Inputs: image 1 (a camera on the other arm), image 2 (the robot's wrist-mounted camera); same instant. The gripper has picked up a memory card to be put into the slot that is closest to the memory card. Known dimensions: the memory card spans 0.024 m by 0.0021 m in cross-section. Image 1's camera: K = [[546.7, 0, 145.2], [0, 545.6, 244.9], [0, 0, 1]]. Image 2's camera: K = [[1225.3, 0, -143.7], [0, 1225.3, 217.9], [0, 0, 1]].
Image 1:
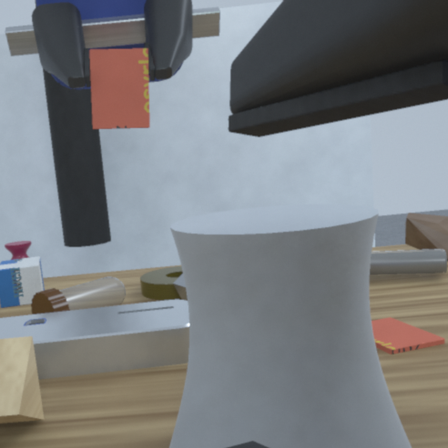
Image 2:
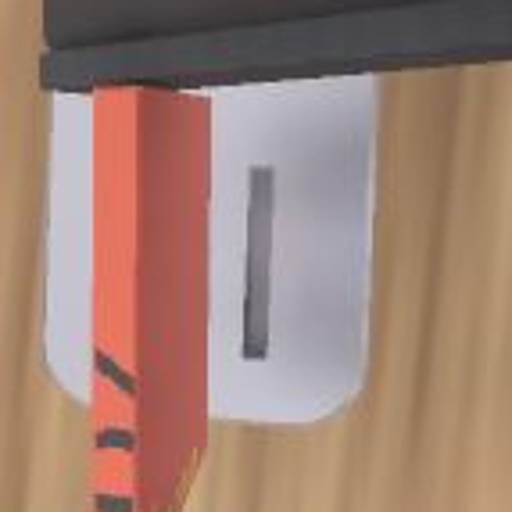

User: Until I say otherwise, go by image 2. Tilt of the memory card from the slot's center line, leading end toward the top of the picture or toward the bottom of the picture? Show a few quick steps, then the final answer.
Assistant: Leading end at (193, 273)
30 mm back along its center line: (122, 352)
If it were straight, that would be at (123, 302)
The difference has a component of 49.5 px toward the bottom of the picture
At about 21.92 px/mm, that's 49.5 / 21.92 = 2.3 mm
Its rear end leans asin(2.3 / 30) = 4° that way, so its leading end points toward the top of the picture
So: Up

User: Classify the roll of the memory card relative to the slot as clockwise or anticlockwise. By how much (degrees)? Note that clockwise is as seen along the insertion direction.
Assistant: 1 degree anticlockwise

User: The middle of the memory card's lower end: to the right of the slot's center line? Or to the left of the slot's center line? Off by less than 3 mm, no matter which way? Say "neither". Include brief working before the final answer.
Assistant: Leading end at (193, 273), slot at (258, 263)
Gap along the axis ≈ 80.0 mm
Pushed straight in, it lands at (259, 246)
Its miss has a component of 1.2 px to the right
Scale that way ≈ 8.13 px/mm
Offset = 1.2 / 8.13 = 0.1 mm
So: neither

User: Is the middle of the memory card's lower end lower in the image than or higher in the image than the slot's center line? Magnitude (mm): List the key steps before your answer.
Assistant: Leading end at (193, 273), slot at (258, 263)
Gap along the axis ≈ 80.0 mm
Pushed straight in, it lands at (259, 246)
Its miss has a component of 16.6 px toward the top of the picture
Scale that way ≈ 7.74 px/mm
Offset = 16.6 / 7.74 = 2.1 mm
So: 2.1 mm higher
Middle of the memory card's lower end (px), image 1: (121, 128)
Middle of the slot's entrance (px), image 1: (145, 310)
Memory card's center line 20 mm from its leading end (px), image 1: (119, 79)
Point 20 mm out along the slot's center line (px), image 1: (141, 266)
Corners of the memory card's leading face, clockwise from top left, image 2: (180, 97), (212, 97), (207, 447), (175, 444)
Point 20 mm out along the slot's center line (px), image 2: (248, 269)
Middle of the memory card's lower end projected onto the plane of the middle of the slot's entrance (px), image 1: (141, 310)
